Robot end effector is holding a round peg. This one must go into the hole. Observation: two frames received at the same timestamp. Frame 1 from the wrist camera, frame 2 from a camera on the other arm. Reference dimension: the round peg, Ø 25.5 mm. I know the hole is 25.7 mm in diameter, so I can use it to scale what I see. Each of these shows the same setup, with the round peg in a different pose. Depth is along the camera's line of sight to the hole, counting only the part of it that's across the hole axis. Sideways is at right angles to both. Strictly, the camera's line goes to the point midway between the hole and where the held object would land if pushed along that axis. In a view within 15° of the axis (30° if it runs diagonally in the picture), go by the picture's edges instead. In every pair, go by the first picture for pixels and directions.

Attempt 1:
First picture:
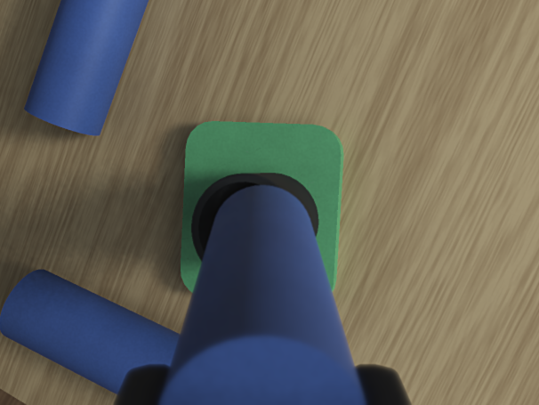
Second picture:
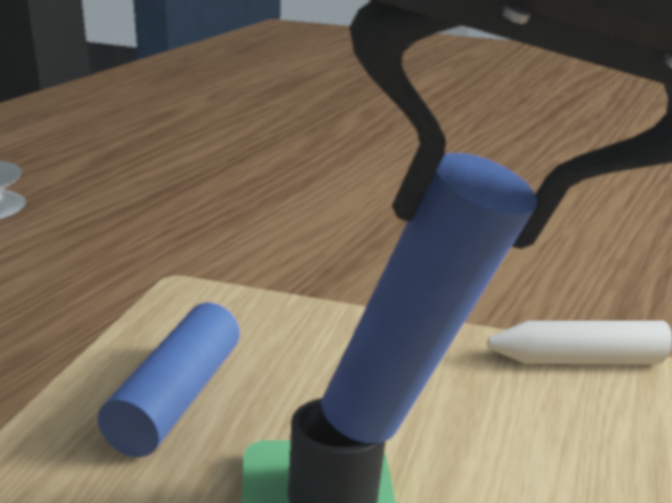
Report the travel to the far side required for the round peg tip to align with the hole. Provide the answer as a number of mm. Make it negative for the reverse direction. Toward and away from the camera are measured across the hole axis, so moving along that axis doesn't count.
5.7
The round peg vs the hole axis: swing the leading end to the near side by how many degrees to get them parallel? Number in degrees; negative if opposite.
10
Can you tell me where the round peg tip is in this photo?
(262, 233)
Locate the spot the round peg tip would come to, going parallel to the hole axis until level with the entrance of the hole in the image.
(266, 232)
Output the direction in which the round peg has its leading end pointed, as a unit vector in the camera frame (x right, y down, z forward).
[0.00, -0.22, 0.97]

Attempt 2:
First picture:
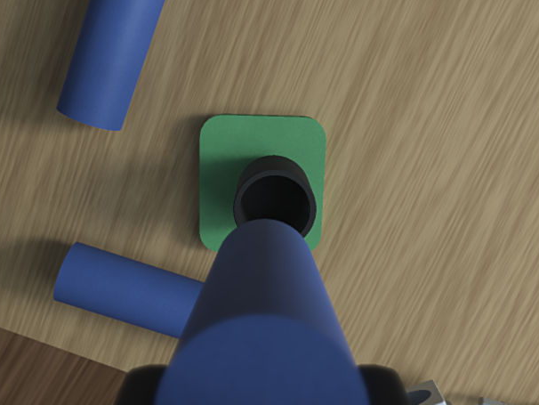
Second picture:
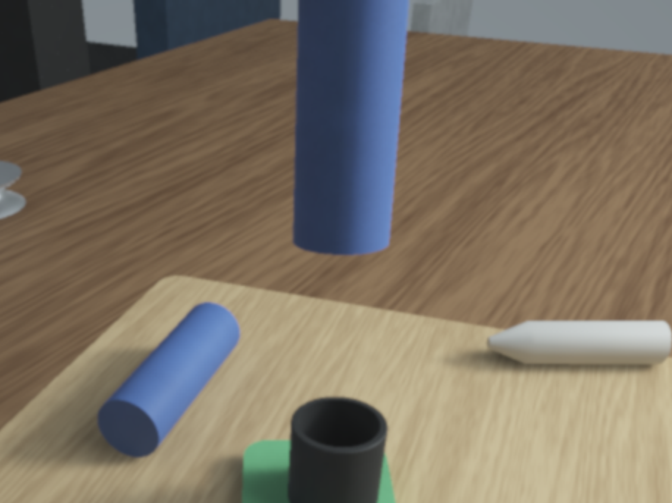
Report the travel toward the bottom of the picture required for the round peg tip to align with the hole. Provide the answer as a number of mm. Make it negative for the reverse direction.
0.3
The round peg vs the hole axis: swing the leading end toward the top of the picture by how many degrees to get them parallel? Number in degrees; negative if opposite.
8
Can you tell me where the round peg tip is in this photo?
(264, 267)
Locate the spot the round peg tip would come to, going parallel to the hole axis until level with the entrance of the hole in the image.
(263, 209)
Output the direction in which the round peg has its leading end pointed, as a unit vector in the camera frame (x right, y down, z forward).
[0.01, -0.09, 1.00]

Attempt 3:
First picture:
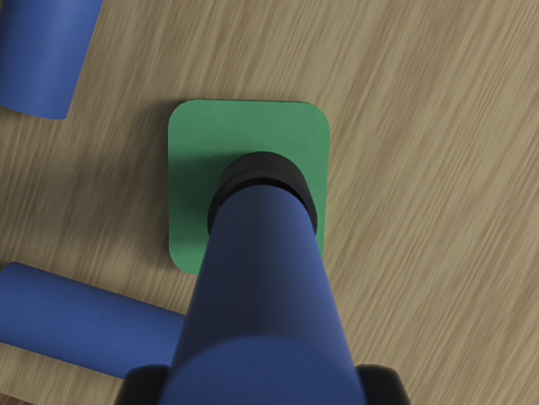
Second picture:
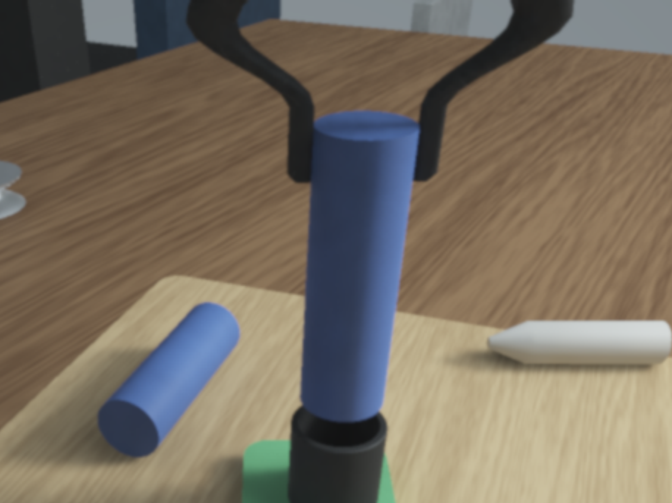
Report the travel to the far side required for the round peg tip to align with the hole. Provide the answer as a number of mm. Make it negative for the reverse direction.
0.0
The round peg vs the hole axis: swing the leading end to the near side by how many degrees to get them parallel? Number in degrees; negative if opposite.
0
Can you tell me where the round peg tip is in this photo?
(262, 233)
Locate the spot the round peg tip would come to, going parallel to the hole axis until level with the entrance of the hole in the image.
(262, 223)
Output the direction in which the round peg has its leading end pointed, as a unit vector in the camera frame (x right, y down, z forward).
[0.00, -0.22, 0.97]

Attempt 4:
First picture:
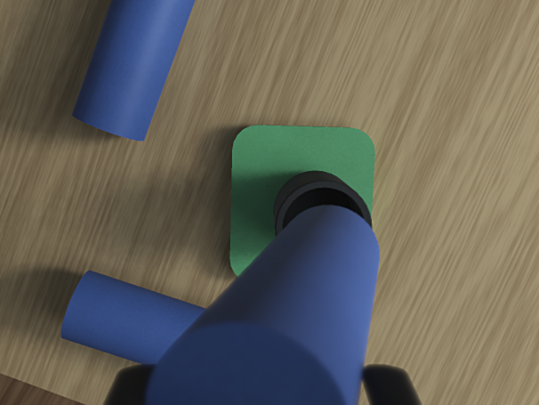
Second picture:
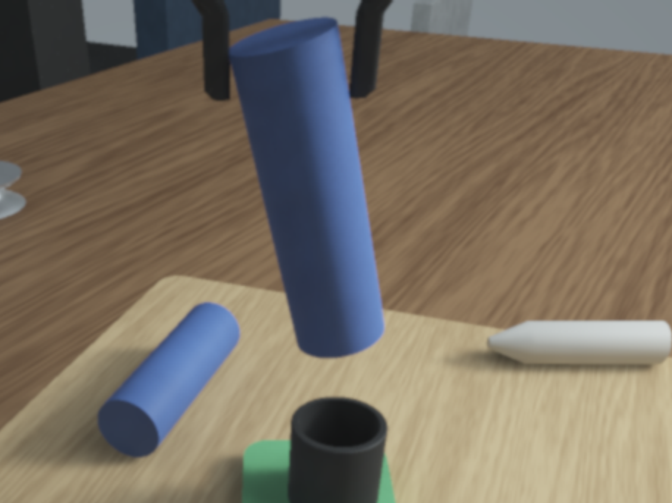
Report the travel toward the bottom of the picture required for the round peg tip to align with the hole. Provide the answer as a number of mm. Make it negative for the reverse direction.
-0.2
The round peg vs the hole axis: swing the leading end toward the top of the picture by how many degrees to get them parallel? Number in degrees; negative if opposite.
-1
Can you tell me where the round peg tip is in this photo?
(328, 254)
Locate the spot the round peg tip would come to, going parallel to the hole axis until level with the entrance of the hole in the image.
(316, 229)
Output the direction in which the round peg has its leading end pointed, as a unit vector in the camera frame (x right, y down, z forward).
[0.24, -0.15, 0.96]

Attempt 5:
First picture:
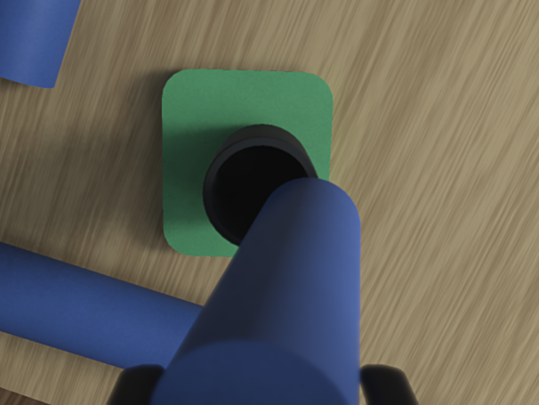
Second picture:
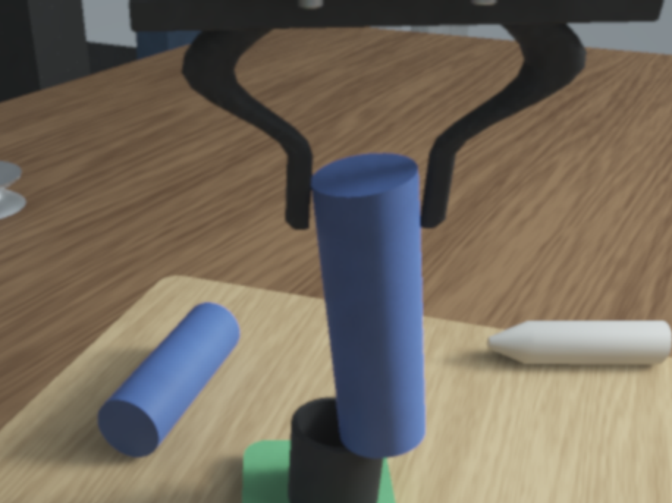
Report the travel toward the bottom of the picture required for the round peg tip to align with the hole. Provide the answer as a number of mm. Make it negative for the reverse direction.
-7.5
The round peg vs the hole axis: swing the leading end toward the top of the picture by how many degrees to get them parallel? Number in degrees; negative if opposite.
-2
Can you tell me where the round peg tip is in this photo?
(309, 226)
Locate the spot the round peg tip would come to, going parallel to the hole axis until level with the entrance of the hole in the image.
(309, 223)
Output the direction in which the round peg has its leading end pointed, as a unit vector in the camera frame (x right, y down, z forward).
[0.17, -0.25, 0.95]
